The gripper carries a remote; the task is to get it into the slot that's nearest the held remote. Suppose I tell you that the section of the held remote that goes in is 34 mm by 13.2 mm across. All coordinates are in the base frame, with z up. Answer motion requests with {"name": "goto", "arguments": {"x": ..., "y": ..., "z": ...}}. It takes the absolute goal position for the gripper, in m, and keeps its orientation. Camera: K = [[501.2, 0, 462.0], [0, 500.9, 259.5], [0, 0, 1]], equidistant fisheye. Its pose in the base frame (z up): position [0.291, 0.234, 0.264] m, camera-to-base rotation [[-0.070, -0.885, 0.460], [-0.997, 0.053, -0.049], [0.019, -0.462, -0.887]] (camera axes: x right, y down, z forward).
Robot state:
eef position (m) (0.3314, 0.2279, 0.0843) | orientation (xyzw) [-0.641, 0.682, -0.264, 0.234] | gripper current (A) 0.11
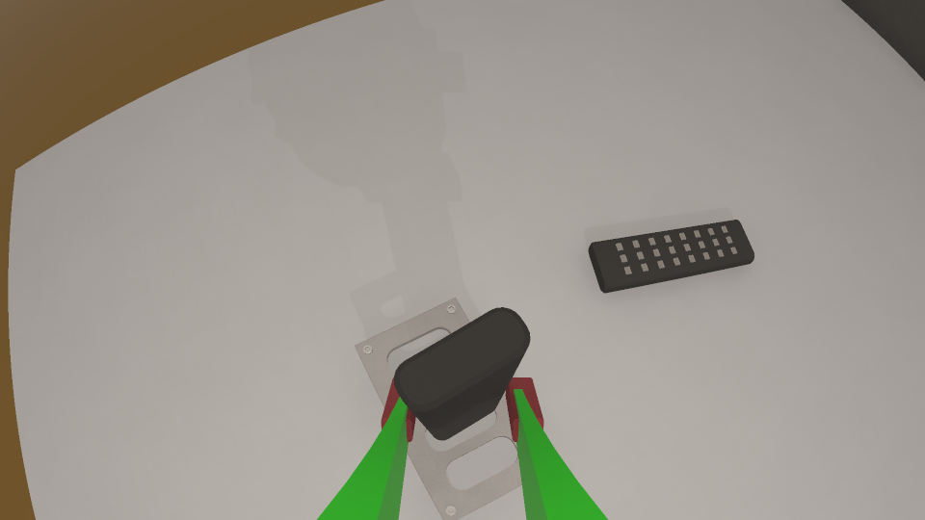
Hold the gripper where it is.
{"name": "goto", "arguments": {"x": 0.3314, "y": 0.2279, "z": 0.0843}}
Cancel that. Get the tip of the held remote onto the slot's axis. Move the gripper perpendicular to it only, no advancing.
{"name": "goto", "arguments": {"x": 0.3291, "y": 0.2285, "z": 0.0843}}
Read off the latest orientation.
[-0.641, 0.682, -0.264, 0.234]
